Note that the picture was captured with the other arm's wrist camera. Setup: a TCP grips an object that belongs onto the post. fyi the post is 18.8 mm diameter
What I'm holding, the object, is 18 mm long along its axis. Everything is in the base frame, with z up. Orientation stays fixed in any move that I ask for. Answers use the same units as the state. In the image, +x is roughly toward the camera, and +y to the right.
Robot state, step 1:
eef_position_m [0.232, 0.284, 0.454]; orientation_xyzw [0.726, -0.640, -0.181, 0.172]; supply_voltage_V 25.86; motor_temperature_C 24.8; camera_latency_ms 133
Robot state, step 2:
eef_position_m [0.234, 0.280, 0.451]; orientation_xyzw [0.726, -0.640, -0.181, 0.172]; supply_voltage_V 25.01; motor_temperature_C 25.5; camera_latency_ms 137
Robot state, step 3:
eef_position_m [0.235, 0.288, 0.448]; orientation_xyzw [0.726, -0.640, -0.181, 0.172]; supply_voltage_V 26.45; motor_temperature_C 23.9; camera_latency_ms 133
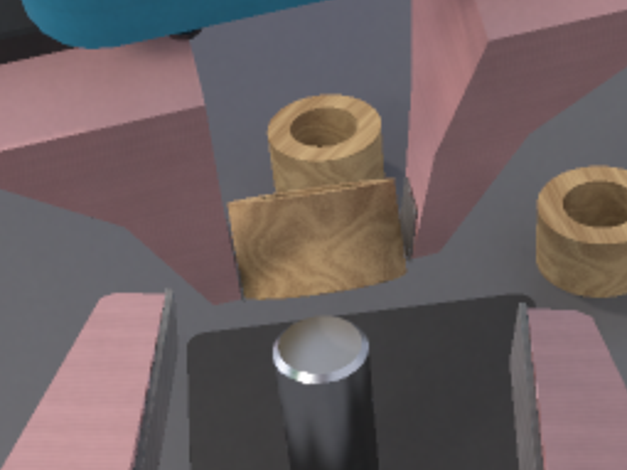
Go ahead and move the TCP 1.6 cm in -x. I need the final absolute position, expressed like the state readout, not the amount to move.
[0.219, 0.288, 0.448]

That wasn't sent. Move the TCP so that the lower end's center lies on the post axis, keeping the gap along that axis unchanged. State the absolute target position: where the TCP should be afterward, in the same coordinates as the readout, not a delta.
[0.242, 0.286, 0.448]

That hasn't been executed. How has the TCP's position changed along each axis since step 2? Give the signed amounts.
[0.001, 0.008, -0.003]

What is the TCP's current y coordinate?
0.288 m
